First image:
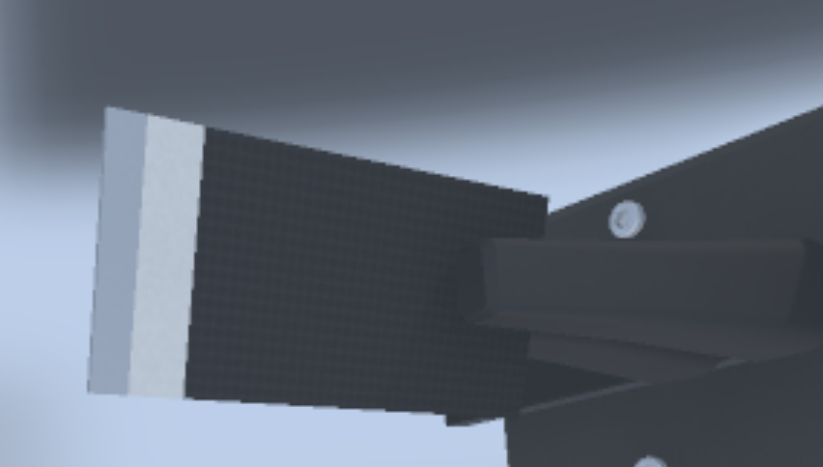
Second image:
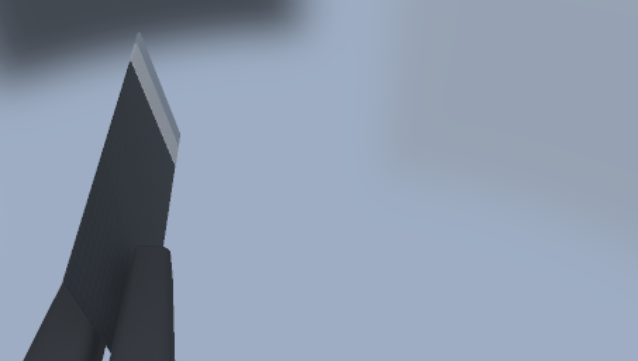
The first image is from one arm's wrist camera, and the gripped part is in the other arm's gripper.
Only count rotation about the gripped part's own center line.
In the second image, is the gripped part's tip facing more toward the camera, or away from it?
away
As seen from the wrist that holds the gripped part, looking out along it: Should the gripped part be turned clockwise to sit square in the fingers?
yes
